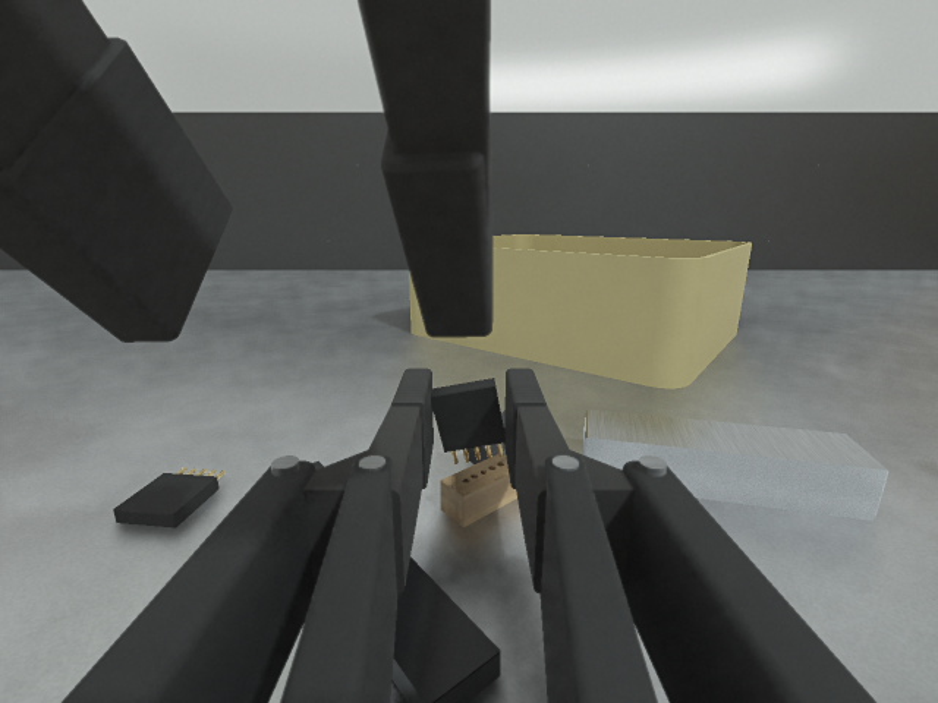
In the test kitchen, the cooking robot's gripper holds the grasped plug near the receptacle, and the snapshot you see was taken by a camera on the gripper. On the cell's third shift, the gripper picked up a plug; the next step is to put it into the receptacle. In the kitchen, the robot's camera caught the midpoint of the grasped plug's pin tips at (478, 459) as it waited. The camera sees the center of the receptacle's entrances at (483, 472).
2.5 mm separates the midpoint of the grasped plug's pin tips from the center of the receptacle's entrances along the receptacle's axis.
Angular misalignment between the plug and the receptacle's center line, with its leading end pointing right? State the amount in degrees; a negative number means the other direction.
10
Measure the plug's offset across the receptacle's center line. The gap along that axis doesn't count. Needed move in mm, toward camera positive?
3.0 mm
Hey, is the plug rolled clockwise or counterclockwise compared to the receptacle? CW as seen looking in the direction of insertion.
clockwise
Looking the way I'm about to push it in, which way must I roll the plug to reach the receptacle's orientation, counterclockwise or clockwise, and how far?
Counterclockwise, 41°.
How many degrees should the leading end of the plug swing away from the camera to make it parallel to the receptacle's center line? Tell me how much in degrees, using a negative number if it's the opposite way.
-10
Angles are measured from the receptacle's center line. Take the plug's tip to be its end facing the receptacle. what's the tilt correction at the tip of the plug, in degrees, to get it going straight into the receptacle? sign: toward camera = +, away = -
+10°
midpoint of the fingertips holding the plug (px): (468, 407)
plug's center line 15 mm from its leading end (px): (469, 419)
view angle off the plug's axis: 51 degrees
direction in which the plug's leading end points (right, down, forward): [0.19, 0.88, 0.44]
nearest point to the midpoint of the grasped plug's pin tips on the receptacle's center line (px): (483, 464)
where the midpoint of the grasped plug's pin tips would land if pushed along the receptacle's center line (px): (478, 466)
